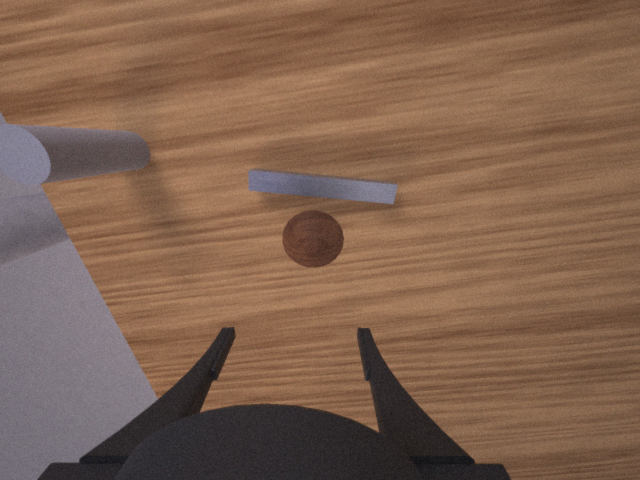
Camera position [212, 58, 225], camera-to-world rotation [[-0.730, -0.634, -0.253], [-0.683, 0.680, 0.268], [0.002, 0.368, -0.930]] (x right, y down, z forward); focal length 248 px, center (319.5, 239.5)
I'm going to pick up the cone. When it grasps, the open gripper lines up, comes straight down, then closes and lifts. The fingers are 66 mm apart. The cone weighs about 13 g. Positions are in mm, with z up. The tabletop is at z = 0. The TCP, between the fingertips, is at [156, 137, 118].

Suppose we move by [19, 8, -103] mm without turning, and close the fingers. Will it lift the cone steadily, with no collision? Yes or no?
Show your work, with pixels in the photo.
Open fingertips: [248, 245] and [320, 245]
Their height above the table: 15 mm
Way in: a finger hits the cone at [321, 246].
Answer: No

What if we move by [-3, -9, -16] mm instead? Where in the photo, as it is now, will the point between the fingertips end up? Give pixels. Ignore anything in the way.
[312, 306]

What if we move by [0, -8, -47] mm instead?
[309, 278]
